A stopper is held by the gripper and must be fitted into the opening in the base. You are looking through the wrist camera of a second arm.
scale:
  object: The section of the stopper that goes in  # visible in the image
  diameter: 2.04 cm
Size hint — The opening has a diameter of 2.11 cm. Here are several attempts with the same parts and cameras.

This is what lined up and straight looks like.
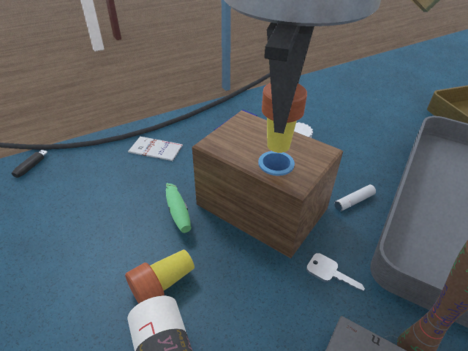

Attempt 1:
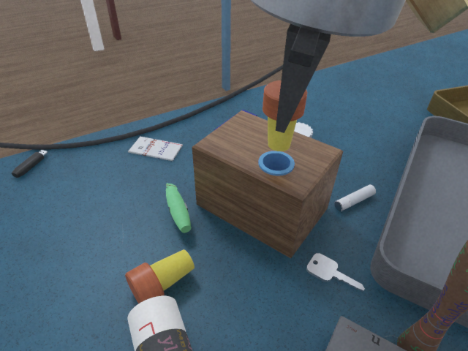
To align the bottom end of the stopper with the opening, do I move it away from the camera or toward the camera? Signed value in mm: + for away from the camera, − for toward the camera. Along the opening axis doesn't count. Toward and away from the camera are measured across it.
-3.8
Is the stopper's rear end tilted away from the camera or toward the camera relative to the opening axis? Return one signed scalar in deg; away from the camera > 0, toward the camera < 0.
+0.2
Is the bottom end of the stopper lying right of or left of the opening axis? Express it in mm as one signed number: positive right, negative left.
+0.3
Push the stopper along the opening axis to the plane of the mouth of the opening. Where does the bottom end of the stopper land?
x=277, y=158

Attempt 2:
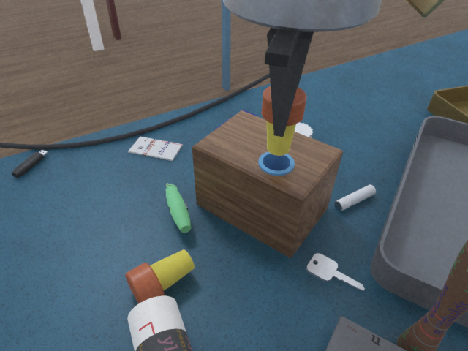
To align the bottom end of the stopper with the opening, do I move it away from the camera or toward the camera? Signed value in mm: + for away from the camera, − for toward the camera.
+0.2
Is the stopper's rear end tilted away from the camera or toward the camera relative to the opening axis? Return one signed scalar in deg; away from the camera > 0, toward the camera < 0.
0.0
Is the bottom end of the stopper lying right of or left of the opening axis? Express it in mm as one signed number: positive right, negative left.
0.0
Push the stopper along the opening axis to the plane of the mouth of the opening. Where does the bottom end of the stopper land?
x=276, y=161

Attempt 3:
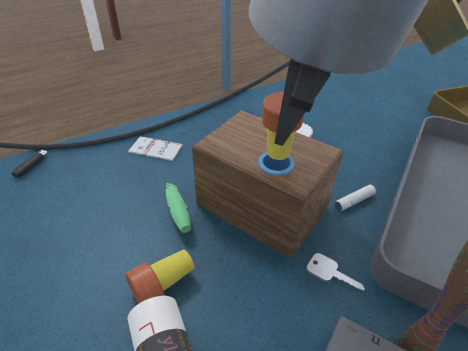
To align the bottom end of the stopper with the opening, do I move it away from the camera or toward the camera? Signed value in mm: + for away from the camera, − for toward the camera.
-6.3
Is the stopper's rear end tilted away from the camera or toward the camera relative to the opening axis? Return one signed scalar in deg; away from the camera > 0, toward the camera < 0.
-3.0
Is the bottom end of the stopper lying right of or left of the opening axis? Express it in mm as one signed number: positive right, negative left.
+0.6
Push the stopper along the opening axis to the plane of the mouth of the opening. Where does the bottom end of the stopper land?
x=277, y=156

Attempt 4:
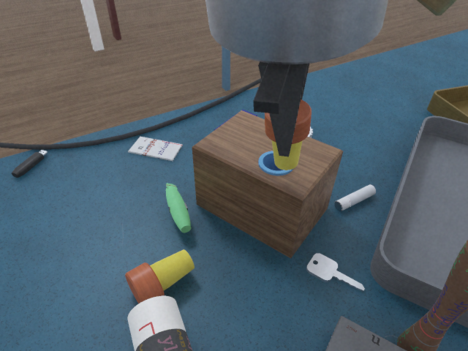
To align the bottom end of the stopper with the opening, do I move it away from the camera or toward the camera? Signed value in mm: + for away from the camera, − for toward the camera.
+14.8
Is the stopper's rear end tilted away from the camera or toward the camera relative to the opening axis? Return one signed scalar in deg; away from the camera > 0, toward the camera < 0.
-6.6
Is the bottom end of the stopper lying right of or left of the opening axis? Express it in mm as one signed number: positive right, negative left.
+7.1
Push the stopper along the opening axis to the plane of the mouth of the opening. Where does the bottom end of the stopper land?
x=284, y=175

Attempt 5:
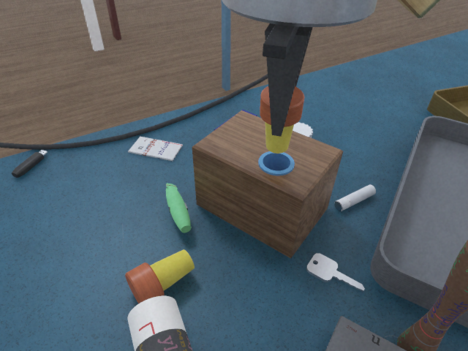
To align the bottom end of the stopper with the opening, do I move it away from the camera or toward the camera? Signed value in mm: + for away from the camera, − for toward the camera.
-4.0
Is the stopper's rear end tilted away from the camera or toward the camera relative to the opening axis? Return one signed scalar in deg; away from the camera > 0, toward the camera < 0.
-5.3
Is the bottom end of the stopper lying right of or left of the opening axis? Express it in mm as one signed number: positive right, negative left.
-1.0
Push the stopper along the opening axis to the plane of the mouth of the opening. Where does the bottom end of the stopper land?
x=275, y=158

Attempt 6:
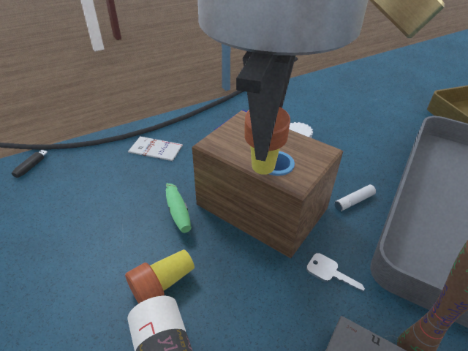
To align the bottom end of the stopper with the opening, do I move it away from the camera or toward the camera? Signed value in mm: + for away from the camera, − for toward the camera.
+14.5
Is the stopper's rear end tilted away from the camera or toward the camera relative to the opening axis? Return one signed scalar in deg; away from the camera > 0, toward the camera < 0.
-7.6
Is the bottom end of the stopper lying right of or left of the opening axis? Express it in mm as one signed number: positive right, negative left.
-9.4
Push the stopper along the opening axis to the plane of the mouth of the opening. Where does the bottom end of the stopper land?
x=262, y=172

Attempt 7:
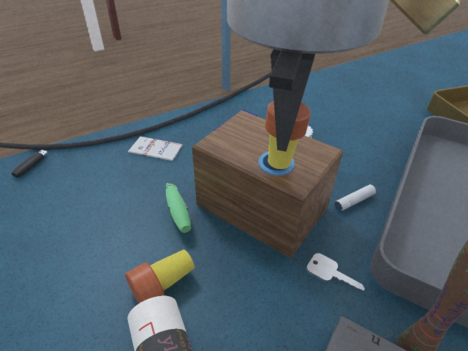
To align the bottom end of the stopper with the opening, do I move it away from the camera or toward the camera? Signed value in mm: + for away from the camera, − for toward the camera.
+4.9
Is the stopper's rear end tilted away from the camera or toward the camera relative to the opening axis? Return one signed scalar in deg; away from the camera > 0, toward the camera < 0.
+1.9
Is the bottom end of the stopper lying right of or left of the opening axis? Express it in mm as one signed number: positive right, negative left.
+2.0
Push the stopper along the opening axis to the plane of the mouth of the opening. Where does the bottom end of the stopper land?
x=278, y=166
